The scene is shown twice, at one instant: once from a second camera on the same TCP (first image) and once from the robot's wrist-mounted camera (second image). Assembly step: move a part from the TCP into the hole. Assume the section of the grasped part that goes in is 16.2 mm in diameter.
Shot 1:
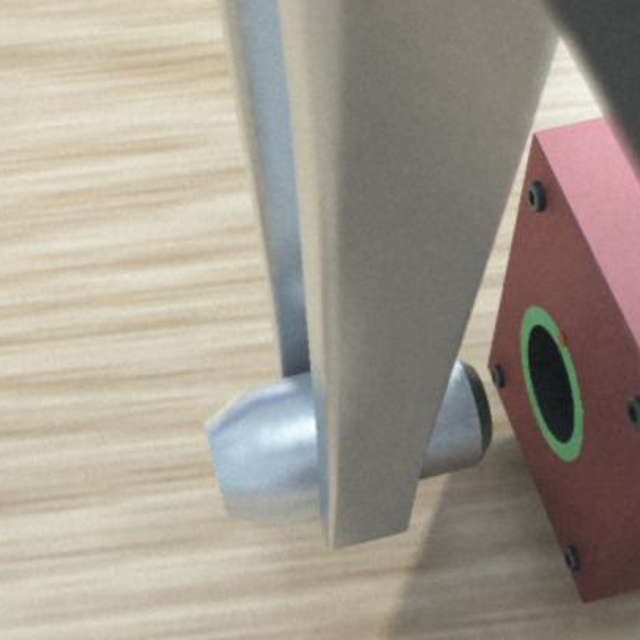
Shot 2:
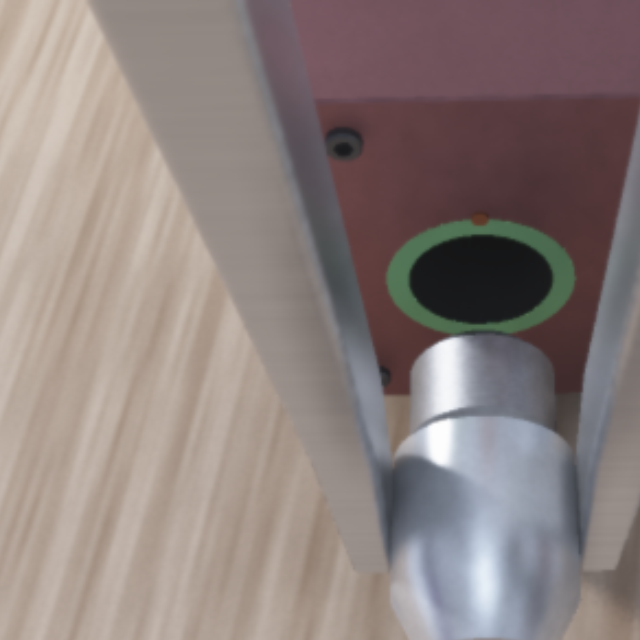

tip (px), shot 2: [482, 359]
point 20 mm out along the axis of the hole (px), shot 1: [411, 418]
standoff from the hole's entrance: 1.04 cm
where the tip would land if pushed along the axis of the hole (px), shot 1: [549, 387]
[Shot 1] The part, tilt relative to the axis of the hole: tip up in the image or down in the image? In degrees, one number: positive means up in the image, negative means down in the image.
0
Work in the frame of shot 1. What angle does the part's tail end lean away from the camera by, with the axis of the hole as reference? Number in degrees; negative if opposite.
0
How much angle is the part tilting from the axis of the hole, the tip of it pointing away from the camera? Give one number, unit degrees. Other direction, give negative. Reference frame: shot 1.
0
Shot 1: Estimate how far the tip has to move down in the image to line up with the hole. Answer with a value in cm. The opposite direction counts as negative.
-0.04
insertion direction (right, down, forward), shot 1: [0.97, -0.24, 0.09]
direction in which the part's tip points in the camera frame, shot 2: [0.00, -0.88, 0.47]
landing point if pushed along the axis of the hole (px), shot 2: [481, 285]
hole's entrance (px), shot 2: [480, 281]
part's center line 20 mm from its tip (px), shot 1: [338, 439]
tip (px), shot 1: [478, 405]
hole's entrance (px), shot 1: [550, 384]
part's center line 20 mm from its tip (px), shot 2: [484, 513]
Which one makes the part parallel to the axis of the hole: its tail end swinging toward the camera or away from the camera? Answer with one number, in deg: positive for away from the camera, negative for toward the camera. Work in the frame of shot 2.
+1
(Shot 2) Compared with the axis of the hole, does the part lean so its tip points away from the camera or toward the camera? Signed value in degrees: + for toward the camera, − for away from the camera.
-1
